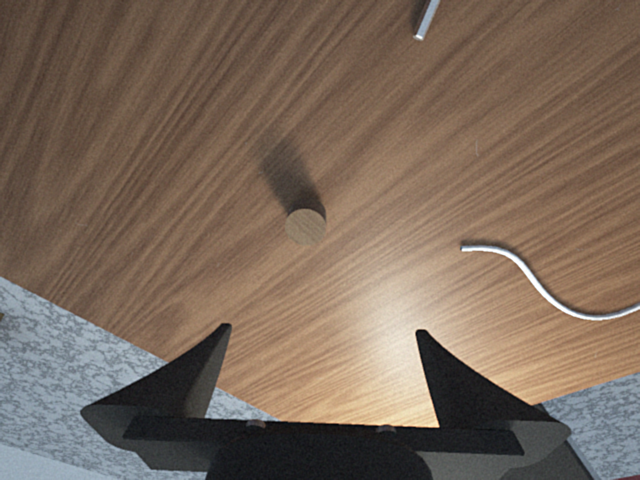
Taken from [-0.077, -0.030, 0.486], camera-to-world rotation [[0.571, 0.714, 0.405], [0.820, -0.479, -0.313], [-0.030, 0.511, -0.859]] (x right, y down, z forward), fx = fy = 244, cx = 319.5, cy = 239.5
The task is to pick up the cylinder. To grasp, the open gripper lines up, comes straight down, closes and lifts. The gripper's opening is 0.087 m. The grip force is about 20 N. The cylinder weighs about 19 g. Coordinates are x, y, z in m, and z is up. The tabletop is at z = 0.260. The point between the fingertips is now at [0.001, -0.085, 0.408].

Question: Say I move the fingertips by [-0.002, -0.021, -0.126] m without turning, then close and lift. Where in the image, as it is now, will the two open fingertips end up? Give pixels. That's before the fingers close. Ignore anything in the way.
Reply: [260, 224] and [352, 226]

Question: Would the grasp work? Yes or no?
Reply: Yes

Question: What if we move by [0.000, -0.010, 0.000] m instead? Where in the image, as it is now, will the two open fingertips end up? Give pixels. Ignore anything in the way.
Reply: [217, 333] and [396, 339]

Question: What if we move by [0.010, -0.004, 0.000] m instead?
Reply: [239, 340] and [414, 346]

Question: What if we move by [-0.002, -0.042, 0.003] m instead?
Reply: [169, 358] and [337, 364]

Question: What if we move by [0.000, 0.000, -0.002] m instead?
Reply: [233, 322] and [413, 327]

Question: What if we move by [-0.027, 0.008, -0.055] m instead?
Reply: [239, 224] and [381, 227]

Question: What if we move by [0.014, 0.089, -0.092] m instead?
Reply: [378, 186] and [502, 188]

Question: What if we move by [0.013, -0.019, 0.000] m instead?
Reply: [223, 353] and [390, 358]

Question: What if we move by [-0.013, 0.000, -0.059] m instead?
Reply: [248, 242] and [379, 245]
